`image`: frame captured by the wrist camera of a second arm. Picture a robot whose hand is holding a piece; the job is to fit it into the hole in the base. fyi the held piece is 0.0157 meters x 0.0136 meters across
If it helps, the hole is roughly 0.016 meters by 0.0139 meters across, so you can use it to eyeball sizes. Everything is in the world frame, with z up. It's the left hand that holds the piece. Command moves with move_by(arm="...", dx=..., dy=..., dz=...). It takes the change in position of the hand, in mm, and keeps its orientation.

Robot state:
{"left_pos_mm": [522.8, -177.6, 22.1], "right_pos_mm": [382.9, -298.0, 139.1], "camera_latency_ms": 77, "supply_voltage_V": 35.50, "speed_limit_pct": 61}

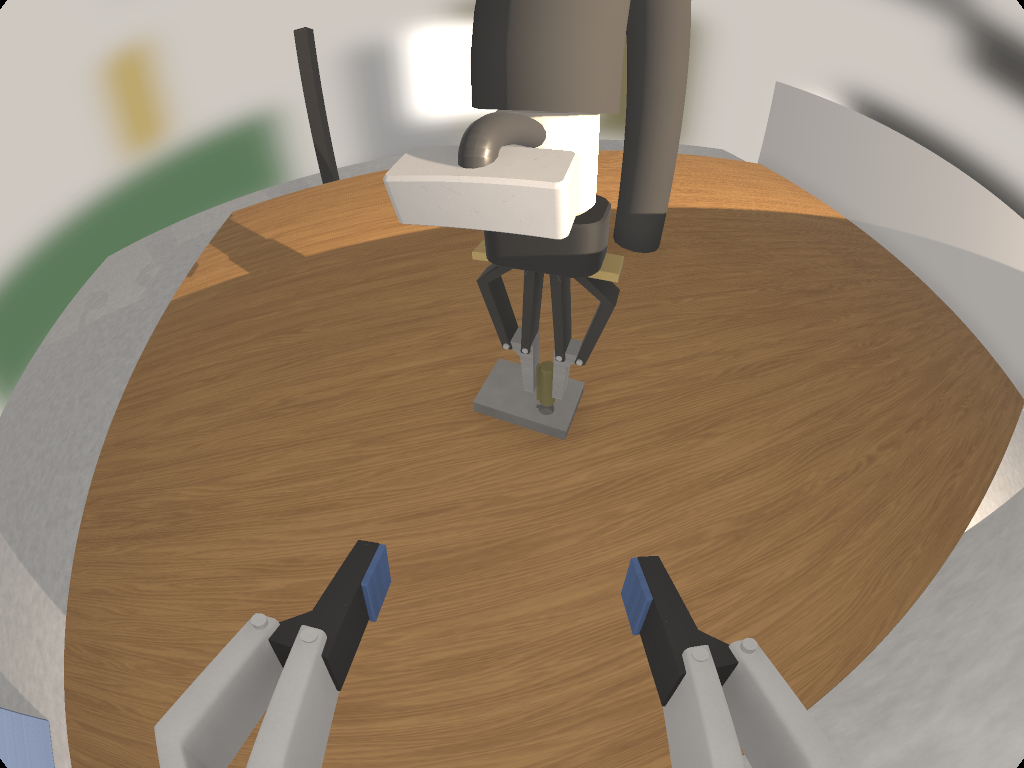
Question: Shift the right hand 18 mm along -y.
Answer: move_by(arm="right", dx=0.0, dy=-18.0, dz=0.0)
